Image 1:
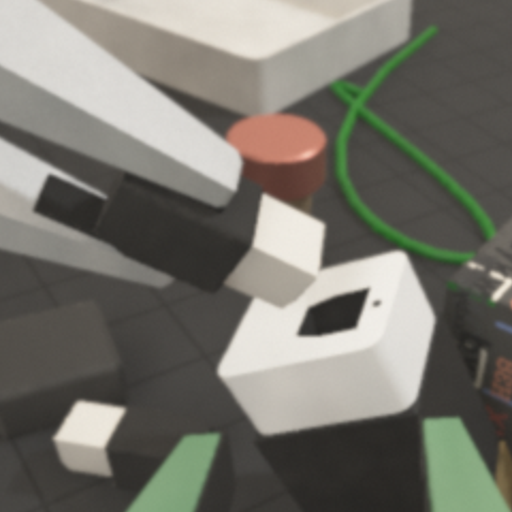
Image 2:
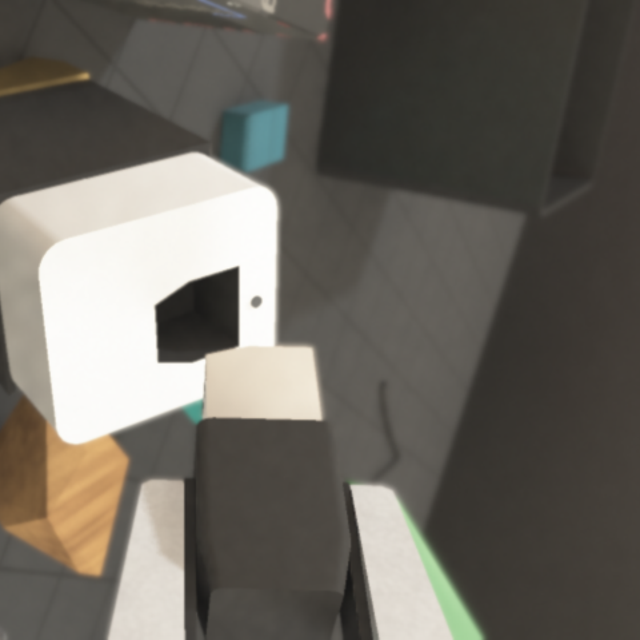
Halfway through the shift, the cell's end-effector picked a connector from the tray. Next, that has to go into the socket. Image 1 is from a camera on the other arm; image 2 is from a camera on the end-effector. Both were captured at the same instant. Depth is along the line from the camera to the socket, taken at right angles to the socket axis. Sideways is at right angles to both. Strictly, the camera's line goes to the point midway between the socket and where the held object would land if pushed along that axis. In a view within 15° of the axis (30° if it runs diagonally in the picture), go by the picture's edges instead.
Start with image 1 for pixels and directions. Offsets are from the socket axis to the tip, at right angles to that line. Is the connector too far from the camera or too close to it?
Too close to the camera, by 3.2 mm.

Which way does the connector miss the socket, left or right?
left

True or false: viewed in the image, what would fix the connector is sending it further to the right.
True

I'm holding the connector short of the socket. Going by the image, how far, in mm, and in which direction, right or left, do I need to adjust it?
0.9 mm, right

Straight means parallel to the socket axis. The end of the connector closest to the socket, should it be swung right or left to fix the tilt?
It should be swung left.

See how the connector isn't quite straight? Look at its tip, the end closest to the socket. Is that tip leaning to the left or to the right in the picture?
Right
